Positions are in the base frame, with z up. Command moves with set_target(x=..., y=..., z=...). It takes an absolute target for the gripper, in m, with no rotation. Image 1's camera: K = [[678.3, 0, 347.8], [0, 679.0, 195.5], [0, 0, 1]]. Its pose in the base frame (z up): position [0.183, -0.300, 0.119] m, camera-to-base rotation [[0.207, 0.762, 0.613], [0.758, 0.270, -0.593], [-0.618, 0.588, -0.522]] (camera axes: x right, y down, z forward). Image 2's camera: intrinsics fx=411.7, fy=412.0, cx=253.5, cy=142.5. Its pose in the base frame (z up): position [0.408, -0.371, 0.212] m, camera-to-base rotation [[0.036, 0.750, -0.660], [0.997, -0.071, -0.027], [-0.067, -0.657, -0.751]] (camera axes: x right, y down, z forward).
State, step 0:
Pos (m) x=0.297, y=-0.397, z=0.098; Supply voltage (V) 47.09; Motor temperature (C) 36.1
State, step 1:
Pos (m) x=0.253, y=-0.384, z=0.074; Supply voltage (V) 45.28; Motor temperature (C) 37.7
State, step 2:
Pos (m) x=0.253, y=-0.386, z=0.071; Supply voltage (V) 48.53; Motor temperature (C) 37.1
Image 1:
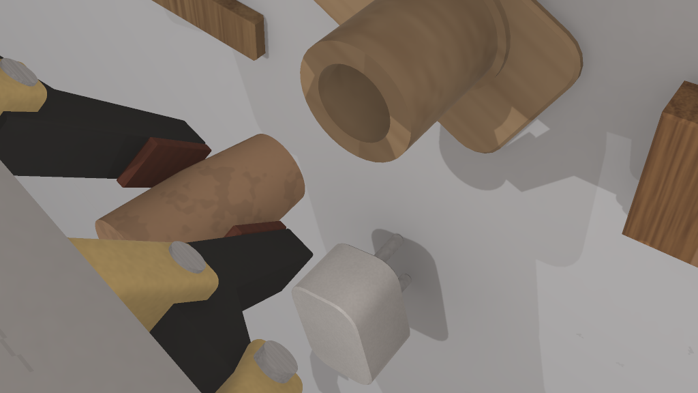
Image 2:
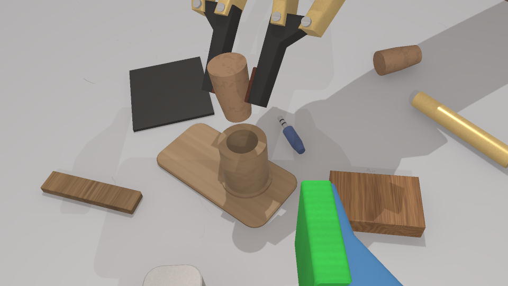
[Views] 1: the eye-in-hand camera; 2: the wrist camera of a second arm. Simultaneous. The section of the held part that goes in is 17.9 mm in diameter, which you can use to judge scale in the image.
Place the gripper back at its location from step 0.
set_target(x=0.297, y=-0.397, z=0.098)
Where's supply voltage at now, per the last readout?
48.53 V
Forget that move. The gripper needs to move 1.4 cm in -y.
set_target(x=0.253, y=-0.400, z=0.071)
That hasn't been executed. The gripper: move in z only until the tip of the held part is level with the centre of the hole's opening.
set_target(x=0.253, y=-0.386, z=0.049)
